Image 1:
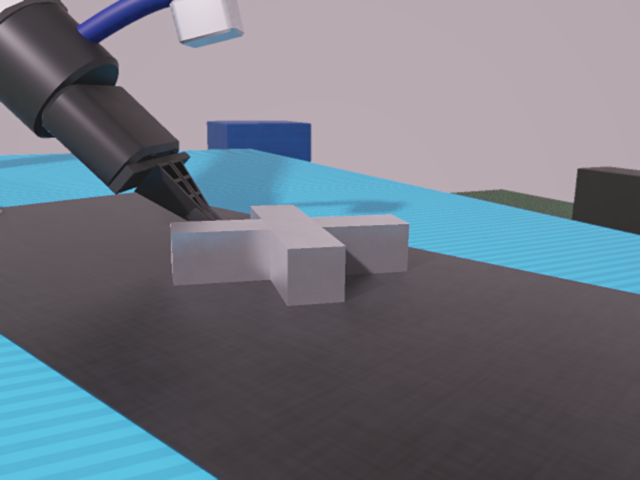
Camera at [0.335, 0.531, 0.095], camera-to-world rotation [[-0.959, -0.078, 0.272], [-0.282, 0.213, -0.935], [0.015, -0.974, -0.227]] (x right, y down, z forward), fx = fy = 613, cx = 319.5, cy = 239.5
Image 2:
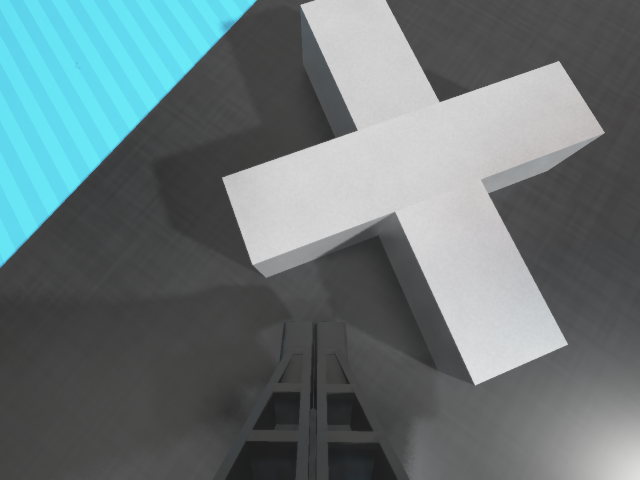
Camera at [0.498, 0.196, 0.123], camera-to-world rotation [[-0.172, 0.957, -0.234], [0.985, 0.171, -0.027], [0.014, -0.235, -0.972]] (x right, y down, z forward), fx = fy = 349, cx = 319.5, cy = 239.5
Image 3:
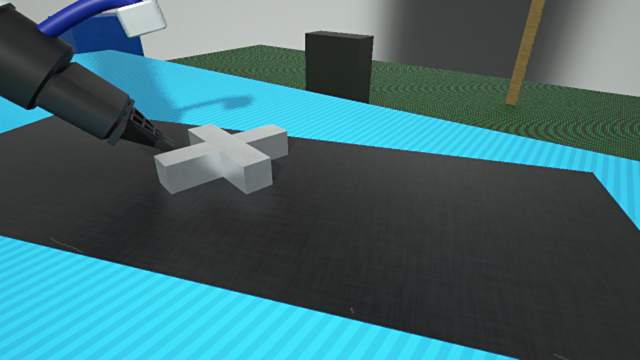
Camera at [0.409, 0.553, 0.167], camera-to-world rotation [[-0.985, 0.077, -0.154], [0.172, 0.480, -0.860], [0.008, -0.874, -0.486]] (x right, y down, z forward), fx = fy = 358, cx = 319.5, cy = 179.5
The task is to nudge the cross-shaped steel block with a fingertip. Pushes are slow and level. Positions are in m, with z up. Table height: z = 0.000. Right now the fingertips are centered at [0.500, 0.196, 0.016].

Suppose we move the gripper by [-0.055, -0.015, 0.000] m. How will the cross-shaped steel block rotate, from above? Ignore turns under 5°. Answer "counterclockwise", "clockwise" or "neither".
clockwise

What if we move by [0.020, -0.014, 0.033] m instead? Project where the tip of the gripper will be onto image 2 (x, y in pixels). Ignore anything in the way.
[225, 429]

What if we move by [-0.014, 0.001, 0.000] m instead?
[326, 287]

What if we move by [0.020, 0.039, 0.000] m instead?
[439, 430]
